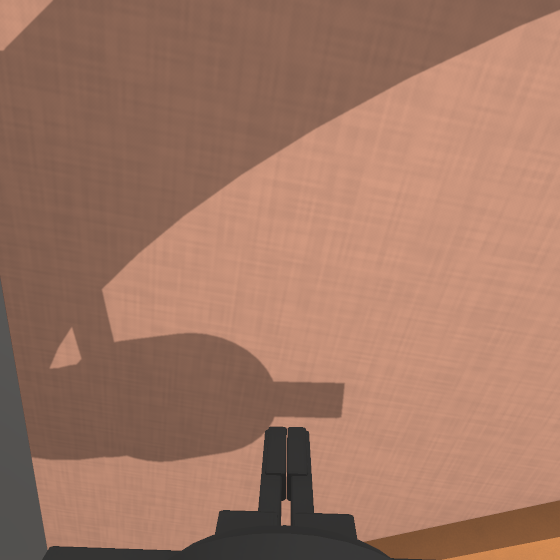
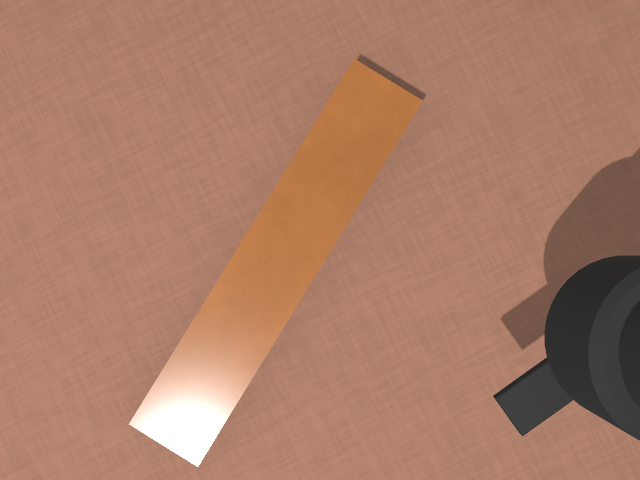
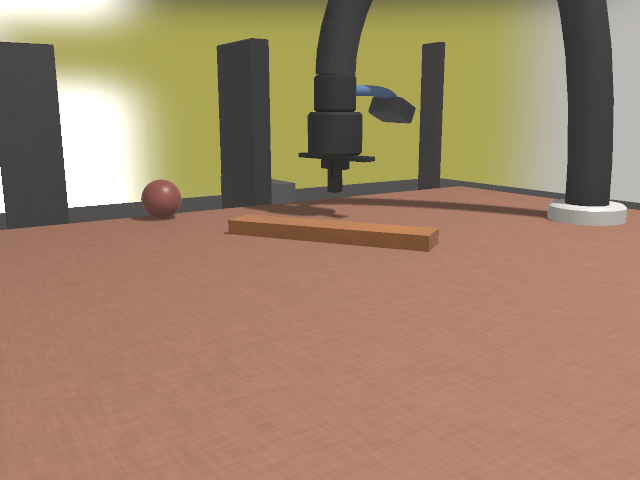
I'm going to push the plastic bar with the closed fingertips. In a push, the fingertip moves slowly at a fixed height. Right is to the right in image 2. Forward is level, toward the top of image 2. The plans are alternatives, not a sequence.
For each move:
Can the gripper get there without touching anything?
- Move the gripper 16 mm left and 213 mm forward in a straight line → No.
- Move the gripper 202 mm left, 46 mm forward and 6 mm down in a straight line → Yes.
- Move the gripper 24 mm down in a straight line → Yes.
